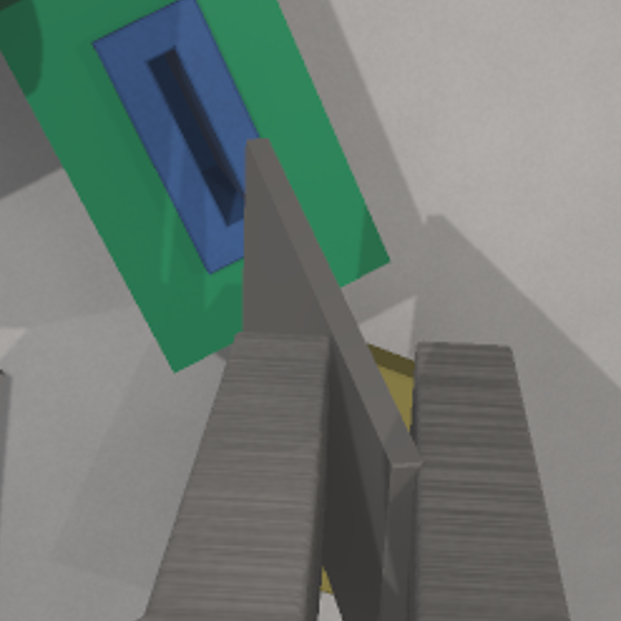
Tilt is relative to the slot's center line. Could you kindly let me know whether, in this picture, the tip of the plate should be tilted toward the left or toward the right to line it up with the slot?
The tip should be tilted toward the left.

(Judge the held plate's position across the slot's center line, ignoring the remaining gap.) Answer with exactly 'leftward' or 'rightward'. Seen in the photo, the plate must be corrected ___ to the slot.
rightward

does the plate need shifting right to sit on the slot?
yes

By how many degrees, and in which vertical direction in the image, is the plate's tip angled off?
7° up

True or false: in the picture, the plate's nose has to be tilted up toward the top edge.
False

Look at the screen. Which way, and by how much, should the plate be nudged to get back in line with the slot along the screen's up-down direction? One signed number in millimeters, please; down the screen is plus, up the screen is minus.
-1.5 mm

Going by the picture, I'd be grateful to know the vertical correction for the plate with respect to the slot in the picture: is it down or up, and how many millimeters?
Up, 1.5 mm

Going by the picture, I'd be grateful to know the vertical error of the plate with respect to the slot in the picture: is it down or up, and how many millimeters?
Down, 1.5 mm

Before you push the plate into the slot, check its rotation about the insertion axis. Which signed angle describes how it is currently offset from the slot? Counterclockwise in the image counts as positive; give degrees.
-24°

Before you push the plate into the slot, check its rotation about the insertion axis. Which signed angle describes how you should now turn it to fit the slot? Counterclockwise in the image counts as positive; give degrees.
+24°
